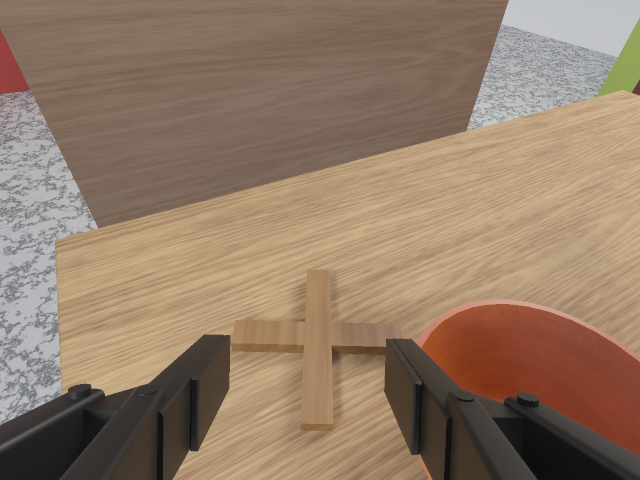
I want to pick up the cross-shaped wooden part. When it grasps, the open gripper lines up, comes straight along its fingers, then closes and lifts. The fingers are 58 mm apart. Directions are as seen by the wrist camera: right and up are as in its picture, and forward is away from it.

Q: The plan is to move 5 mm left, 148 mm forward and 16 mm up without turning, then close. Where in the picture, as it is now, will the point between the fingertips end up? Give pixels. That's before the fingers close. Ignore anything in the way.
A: (308, 279)

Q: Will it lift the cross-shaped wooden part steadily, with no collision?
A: Yes.

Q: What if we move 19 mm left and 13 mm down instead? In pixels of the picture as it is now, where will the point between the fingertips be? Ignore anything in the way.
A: (258, 398)

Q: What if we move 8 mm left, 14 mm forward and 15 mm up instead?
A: (289, 316)
